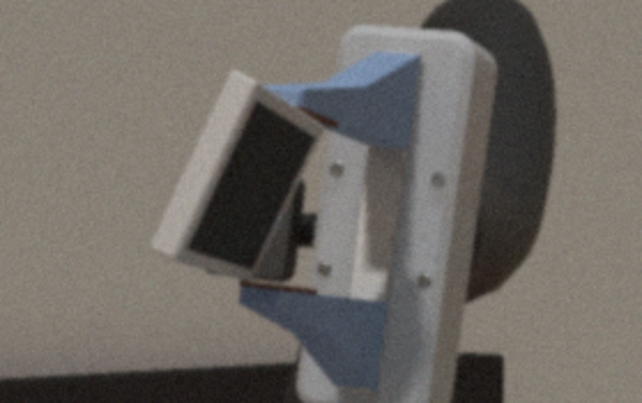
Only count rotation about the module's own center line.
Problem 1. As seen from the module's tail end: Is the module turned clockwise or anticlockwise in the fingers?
anticlockwise
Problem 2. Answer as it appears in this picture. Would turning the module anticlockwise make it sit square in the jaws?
yes
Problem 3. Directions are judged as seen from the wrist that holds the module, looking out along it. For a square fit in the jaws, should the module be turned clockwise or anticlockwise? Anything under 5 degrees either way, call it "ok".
clockwise
